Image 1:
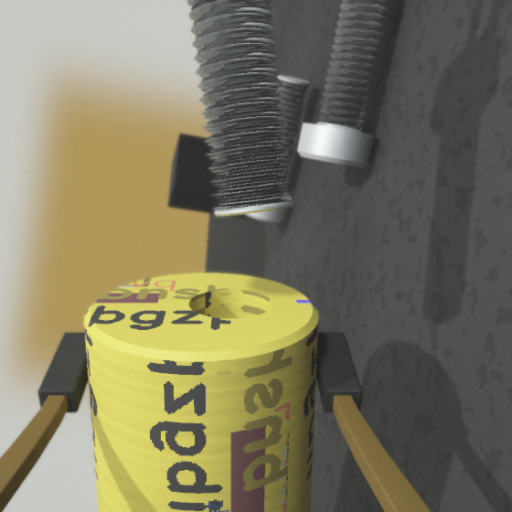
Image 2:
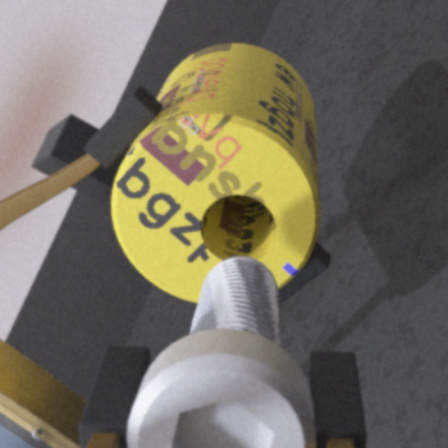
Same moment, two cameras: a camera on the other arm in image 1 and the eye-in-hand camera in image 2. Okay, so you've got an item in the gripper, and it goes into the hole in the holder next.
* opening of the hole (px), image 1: [230, 303]
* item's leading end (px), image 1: [254, 211]
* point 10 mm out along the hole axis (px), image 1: [230, 265]
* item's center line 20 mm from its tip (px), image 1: [245, 126]
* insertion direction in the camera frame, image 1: [0.00, 0.96, 0.28]
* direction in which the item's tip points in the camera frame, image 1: [0.12, 0.99, 0.11]
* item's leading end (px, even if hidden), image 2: [241, 292]
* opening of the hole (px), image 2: [238, 230]
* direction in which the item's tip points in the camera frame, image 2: [0.00, -0.30, 0.96]
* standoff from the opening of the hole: 24.3 mm
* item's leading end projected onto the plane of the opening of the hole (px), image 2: [246, 249]
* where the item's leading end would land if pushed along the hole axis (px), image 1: [253, 307]
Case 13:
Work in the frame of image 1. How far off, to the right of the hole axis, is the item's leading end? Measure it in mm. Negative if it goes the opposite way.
5.9
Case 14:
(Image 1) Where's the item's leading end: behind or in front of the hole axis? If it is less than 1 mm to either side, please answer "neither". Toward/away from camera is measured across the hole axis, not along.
in front
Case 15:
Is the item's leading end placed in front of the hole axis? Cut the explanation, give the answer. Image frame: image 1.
yes
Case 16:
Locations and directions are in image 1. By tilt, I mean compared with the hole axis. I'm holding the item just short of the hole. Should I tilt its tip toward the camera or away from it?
Away from the camera.
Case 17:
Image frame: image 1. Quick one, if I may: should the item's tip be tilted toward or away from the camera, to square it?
Away
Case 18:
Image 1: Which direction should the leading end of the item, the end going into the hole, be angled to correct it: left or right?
left
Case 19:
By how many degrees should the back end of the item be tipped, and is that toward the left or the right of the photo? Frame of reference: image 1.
7°, toward the right.
